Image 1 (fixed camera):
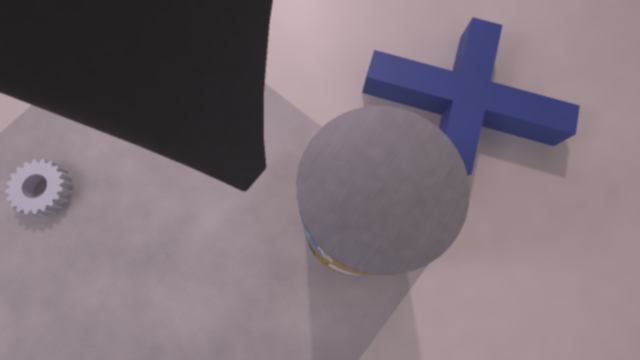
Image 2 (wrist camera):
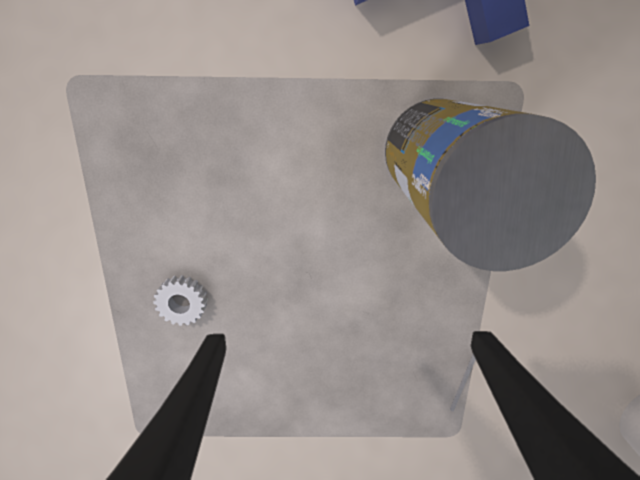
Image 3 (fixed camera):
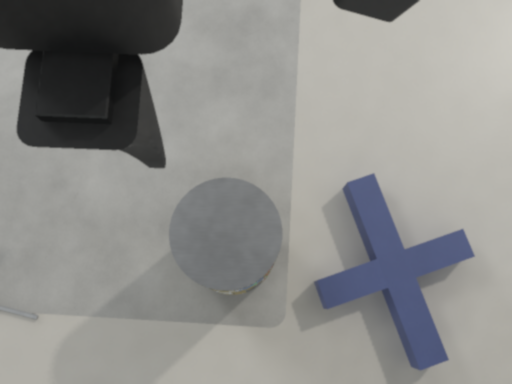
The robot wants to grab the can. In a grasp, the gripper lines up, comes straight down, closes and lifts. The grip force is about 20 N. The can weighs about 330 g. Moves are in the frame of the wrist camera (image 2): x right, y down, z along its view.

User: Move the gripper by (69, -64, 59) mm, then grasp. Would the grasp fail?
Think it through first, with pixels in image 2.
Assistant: Open fingertips: (401, 175) and (570, 173)
Their height above the table: 93 mm
Way in: clear.
The fingers overlap it by 29 mm from their tips.
Width at the pads: 65 mm
Once gripped, the pads press on it head-on.
Weight: about 330 g
Center of mass: (462, 167), 4 mm horizontally from the middle of where it's gripped
The pads can hold that.
Answer: No.
